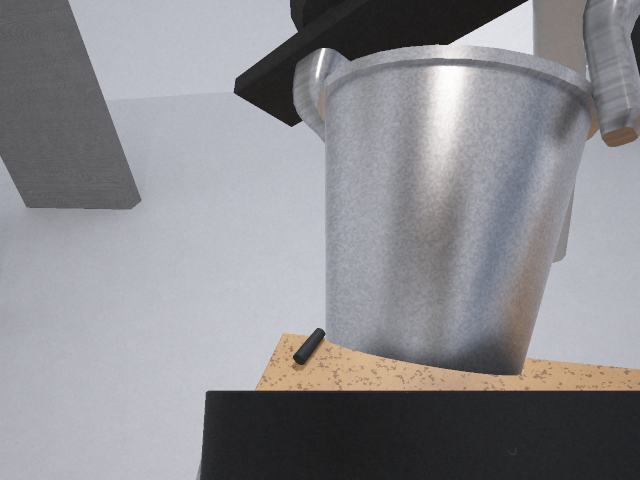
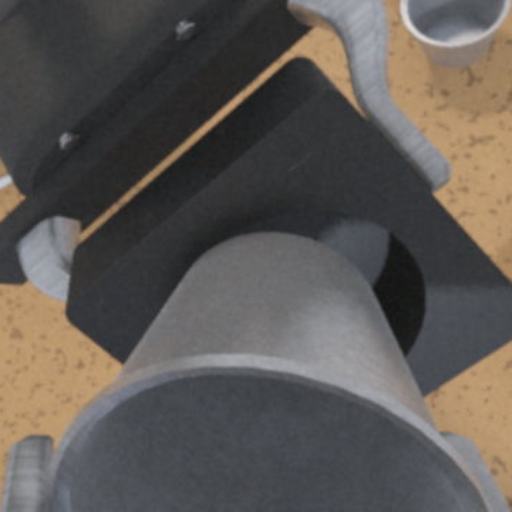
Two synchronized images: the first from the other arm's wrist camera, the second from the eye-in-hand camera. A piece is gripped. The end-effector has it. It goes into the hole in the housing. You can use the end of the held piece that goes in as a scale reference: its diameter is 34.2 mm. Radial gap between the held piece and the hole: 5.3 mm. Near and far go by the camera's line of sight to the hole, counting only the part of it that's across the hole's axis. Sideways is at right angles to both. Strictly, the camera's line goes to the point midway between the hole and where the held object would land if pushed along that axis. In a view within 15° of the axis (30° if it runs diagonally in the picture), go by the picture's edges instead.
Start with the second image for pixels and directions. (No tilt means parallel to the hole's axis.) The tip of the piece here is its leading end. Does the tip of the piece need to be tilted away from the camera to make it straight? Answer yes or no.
no

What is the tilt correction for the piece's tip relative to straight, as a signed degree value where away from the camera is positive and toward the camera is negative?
-6.7°

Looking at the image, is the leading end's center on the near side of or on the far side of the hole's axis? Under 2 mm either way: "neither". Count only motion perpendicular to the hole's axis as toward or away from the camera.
Near side

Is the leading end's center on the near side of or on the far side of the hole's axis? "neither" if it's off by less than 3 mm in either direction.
Near side

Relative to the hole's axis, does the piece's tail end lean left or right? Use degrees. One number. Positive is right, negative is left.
-12.4

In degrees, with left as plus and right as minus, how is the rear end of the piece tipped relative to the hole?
+12.4°
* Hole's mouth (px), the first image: (404, 390)
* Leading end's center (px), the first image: (419, 353)
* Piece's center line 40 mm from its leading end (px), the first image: (446, 140)
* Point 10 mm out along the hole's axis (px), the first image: (401, 337)
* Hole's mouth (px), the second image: (302, 318)
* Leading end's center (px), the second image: (274, 321)
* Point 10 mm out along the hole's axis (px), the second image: (315, 354)
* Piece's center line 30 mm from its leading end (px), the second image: (263, 450)
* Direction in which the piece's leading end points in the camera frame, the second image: [0.24, -0.38, 0.89]
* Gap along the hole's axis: 6.3 mm
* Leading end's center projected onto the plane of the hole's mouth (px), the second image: (267, 299)
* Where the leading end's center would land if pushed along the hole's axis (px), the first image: (421, 390)

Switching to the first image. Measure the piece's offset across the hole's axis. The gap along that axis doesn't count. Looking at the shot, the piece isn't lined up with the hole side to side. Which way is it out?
Right

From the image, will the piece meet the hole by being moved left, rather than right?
Yes

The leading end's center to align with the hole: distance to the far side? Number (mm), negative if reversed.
+7.2

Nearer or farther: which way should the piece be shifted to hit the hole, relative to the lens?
Farther
